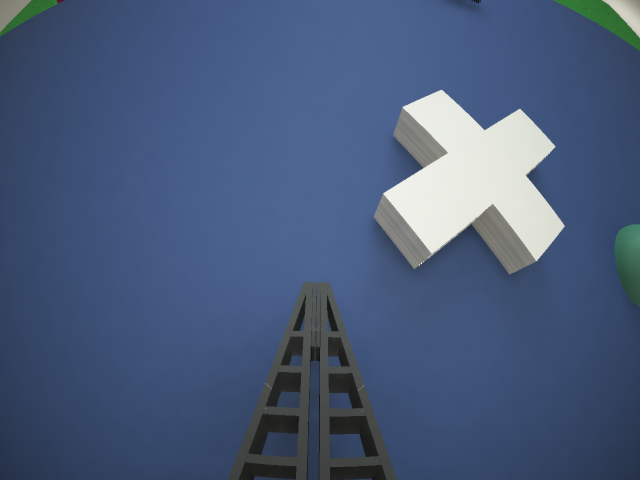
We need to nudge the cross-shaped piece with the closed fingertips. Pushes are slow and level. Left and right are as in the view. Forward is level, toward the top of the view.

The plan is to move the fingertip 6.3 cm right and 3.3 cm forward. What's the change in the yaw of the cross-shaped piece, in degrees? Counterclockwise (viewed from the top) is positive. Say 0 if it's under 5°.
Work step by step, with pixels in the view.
The push goes from [316, 290] to [463, 210].
In the view, it goes mostly right.
The center of mass is at [479, 176].
The push's line passes below the center of mass.
Pushing right, below the center of mass, turns it counterclockwise.
Answer: 9

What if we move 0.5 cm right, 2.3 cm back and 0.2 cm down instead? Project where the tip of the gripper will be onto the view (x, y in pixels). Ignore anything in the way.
[331, 354]
